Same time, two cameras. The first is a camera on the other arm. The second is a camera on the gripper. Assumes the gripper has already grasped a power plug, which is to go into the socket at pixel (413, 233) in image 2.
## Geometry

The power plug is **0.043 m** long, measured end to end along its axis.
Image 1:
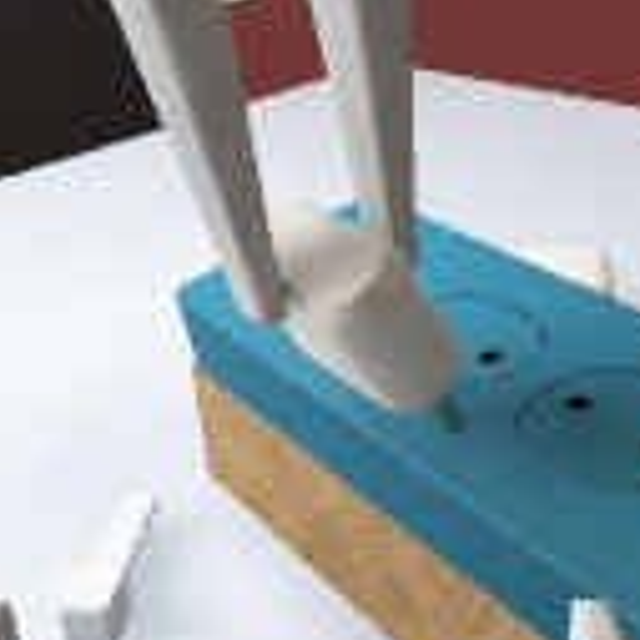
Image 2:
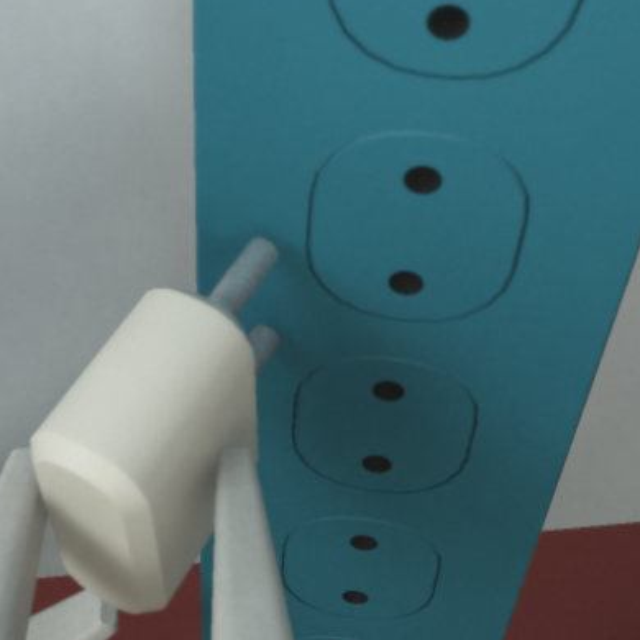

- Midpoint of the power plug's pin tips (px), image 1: (421, 403)
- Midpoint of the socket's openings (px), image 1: (459, 339)
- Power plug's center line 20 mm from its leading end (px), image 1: (371, 337)
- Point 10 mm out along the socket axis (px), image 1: (450, 295)
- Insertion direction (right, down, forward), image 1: [0.19, 0.83, 0.52]
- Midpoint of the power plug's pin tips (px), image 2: (267, 292)
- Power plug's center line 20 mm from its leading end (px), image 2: (192, 398)
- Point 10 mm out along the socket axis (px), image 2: (410, 289)
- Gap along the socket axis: 1.4 mm
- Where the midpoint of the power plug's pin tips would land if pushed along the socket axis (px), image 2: (268, 284)
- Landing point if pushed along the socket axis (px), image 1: (422, 409)
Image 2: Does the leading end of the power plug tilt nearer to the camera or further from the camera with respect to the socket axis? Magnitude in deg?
Nearer, 5 degrees
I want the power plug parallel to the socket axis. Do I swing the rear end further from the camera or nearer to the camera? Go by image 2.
Nearer
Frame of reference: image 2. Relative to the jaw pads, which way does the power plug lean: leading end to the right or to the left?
Right
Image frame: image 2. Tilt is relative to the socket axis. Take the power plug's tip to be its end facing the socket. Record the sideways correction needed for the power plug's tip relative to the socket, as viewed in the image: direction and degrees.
Left, 21°
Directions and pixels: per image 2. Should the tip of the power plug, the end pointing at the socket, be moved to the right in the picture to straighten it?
No
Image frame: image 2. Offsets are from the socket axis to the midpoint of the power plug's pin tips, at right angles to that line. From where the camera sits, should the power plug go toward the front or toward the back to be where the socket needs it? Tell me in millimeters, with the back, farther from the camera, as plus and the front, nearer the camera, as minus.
-13.3 mm
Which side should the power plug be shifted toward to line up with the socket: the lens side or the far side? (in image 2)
the lens side
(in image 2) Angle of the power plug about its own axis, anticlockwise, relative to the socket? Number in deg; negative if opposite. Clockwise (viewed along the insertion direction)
1
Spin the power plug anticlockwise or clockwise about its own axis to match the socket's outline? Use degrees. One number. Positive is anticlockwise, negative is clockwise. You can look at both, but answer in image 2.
-1
